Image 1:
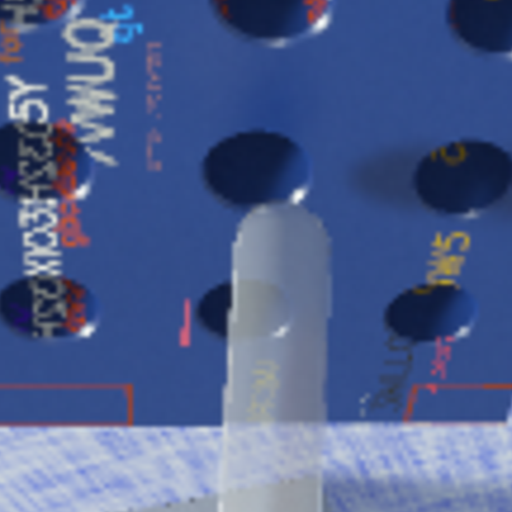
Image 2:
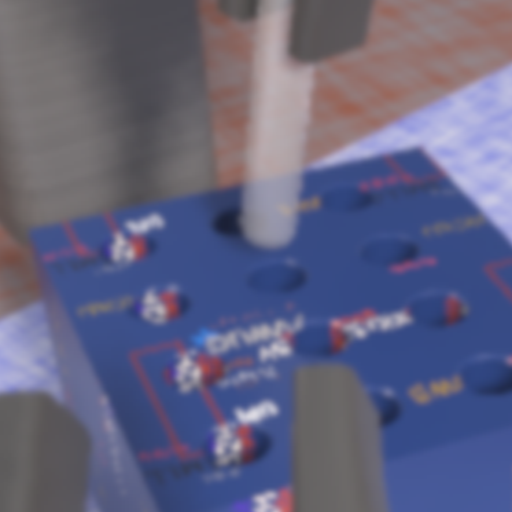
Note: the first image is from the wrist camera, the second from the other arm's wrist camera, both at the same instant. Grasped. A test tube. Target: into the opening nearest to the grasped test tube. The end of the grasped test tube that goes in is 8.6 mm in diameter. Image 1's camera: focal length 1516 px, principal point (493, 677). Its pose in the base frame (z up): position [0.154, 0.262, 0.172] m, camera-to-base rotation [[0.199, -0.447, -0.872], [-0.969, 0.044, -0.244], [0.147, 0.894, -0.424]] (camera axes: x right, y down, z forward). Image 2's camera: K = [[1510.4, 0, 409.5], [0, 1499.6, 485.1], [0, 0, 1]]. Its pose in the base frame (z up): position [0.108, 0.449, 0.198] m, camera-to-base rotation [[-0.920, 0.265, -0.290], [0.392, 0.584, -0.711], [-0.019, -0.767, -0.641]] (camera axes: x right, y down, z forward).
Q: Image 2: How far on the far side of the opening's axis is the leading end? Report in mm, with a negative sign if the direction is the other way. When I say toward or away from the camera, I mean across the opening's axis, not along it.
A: 1.7
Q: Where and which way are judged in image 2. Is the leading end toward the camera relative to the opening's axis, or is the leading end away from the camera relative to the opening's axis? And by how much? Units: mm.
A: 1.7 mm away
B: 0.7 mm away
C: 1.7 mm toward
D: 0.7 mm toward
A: A
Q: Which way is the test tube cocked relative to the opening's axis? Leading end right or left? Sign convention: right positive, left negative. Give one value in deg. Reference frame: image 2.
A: -9
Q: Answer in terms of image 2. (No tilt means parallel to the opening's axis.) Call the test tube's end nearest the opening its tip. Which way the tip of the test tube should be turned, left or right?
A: It should be turned to the right.
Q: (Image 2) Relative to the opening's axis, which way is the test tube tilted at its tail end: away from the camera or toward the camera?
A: Toward
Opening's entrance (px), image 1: (257, 173)
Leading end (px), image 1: (285, 211)
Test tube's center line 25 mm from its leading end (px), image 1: (273, 456)
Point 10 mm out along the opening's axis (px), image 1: (266, 257)
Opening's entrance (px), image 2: (276, 276)
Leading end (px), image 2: (266, 244)
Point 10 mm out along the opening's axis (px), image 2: (272, 222)
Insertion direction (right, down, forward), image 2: [0.02, 0.77, 0.64]
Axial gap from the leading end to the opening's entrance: 5.1 mm
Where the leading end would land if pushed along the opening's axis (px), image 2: (269, 271)
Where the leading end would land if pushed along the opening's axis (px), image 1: (280, 169)
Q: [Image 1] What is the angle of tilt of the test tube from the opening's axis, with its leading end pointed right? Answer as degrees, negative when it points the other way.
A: 8
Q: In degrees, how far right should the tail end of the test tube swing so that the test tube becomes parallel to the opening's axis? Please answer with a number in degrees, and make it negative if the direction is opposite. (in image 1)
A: 8
